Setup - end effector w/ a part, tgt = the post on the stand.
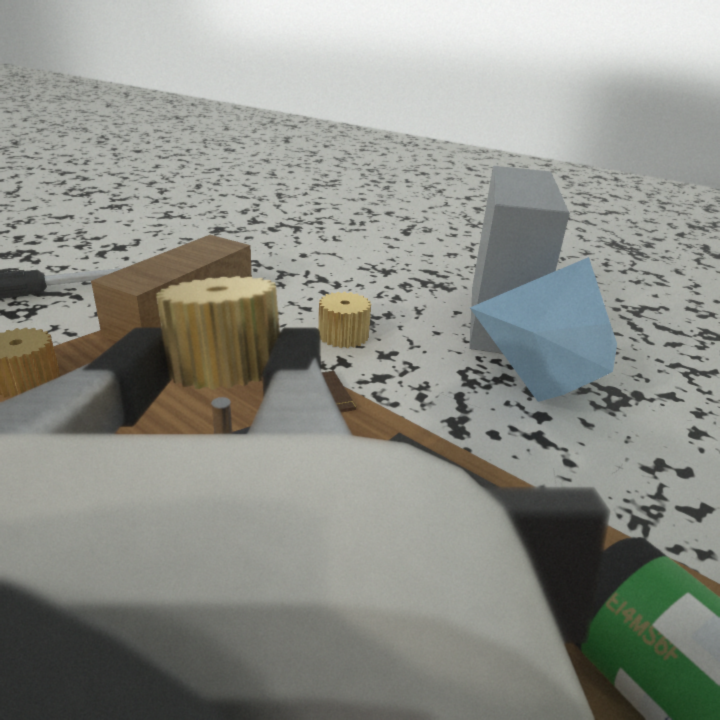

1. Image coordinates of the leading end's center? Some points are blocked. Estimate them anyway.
(227, 367)
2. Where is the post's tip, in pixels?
(220, 402)
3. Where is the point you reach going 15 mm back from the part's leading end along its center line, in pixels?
(219, 310)
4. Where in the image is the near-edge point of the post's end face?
(221, 407)
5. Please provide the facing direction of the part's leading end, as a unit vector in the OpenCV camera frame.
[0.04, 0.94, 0.34]
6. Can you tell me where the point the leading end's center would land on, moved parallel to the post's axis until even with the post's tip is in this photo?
(230, 416)
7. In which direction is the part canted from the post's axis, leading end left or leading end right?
Right
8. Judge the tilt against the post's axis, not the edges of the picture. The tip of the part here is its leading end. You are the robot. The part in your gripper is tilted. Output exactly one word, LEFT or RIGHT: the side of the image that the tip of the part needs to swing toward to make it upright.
LEFT
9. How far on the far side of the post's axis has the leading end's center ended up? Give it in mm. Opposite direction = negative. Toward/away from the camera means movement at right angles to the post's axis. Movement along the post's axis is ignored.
-7
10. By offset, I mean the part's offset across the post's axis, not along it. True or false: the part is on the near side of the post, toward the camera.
True
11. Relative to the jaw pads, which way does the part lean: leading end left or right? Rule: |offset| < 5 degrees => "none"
none
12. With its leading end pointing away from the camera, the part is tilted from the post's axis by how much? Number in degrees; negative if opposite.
-11.7
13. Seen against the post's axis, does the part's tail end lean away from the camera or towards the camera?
Away
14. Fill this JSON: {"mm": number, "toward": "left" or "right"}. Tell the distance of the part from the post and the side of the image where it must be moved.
{"mm": 2, "toward": "left"}
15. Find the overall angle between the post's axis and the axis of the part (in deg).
12.0
